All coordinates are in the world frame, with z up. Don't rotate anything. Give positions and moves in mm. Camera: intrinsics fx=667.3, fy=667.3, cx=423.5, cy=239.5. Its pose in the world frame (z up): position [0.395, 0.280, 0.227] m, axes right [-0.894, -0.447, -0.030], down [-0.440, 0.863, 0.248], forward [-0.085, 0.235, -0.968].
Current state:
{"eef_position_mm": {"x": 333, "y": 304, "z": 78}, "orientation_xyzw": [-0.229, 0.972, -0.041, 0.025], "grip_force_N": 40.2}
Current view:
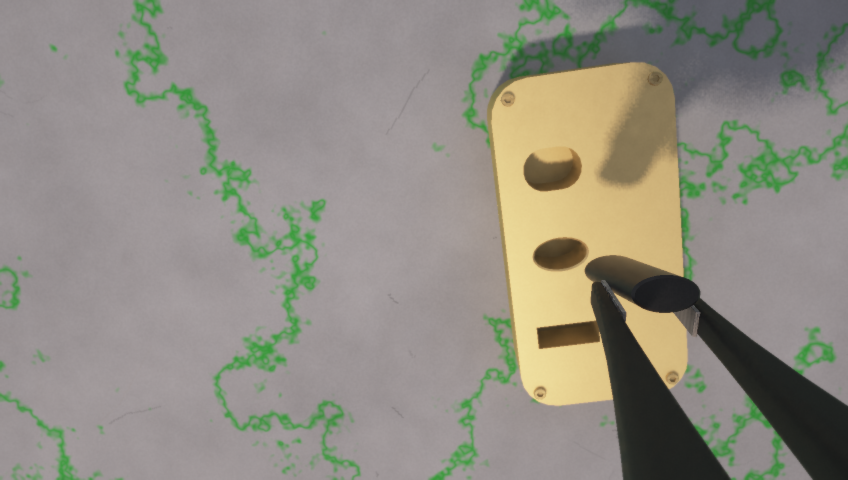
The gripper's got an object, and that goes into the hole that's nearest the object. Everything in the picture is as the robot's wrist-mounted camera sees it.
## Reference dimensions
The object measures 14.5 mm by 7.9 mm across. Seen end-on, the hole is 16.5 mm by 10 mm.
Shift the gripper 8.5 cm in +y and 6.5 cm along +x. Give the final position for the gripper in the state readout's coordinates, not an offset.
{"x": 398, "y": 389, "z": 78}

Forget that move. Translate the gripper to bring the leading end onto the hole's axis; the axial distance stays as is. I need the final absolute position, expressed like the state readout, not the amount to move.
{"x": 336, "y": 313, "z": 78}
